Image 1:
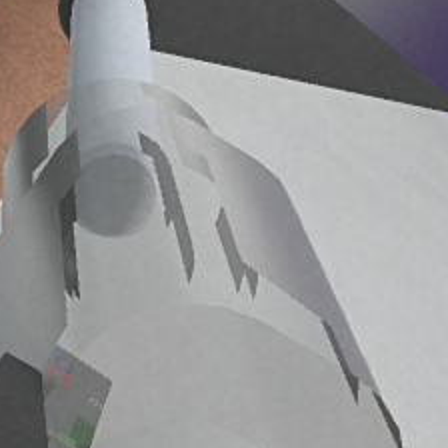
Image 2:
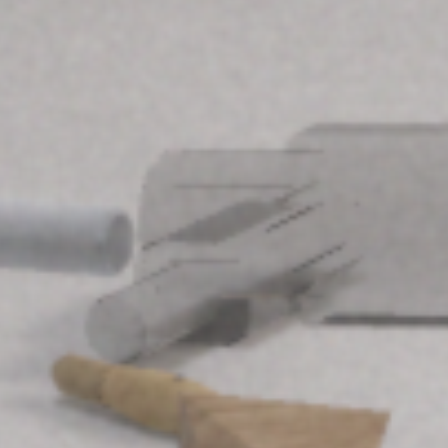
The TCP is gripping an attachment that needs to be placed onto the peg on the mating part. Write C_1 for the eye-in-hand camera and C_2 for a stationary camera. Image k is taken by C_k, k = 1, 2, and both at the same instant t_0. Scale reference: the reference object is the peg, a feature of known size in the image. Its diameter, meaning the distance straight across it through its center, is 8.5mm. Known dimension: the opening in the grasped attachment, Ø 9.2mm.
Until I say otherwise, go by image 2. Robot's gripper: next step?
Swing the attachment's back end 3.5° down in the image, pivoting on its leading end. Move the attachment 2.6 mm down in the image and 3.1 mm away from the camera. Then guide it straight on.
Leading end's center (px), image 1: (113, 183)
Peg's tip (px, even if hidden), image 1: (114, 194)
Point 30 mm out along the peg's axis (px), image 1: (119, 371)
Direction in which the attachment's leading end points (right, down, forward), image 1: [-0.09, -0.33, 0.94]
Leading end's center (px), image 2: (169, 223)
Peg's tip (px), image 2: (120, 242)
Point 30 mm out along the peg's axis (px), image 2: (354, 260)
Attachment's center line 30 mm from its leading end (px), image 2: (407, 225)
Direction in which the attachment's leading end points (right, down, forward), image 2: [-0.92, -0.01, 0.39]
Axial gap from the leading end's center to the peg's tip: 7.7 mm
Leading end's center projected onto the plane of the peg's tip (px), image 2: (110, 219)
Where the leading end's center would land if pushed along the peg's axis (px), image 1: (112, 148)
